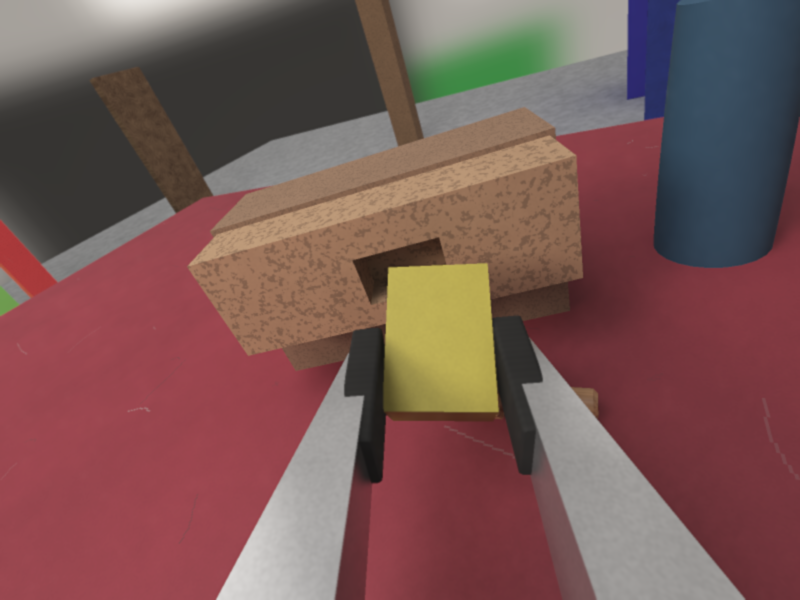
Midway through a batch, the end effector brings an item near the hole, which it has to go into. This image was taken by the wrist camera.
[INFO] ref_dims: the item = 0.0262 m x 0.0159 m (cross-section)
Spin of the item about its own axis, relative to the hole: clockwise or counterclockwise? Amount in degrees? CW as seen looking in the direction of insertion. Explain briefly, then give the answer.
Across its leading end, its midline runs from (392, 280) to (485, 277)
Matched to the hole, that would run from (394, 284) to (485, 273)
So it's rolled about 10° clockwise
Final answer: Clockwise, 10°
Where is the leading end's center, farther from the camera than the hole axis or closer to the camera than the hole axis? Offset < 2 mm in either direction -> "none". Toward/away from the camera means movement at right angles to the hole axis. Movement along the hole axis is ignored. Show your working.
Leading end at (438, 279), hole at (403, 273)
Gap along the axis ≈ 15.7 mm
Pushed straight in, it lands at (435, 253)
Its miss has a component of 18.0 px closer to the camera
Scale that way ≈ 2.73 px/mm
Offset = 18.0 / 2.73 = 6.6 mm
Final answer: Closer
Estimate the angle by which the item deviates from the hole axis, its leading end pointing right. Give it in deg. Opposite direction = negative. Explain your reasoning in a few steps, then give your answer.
Leading end at (438, 279)
30 mm back along its center line: (440, 384)
If it were straight, that would be at (447, 349)
The difference has a component of 5.9 px left
At about 4.23 px/mm, that's 5.9 / 4.23 = 1.4 mm
Its tail end leans asin(1.4 / 30) = 3° that way, so its leading end points right
Final answer: 3
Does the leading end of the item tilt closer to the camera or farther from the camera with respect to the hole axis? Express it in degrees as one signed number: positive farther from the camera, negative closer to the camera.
-31
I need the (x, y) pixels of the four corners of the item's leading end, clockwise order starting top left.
(388, 267), (487, 263), (484, 289), (396, 292)
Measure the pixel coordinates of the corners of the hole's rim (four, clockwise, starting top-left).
(352, 260), (439, 237), (452, 285), (371, 305)
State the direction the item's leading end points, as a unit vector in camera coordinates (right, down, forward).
[0.02, -0.91, 0.41]
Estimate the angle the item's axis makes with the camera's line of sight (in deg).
63°
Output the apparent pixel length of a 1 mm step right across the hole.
3.1
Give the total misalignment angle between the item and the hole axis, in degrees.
32°
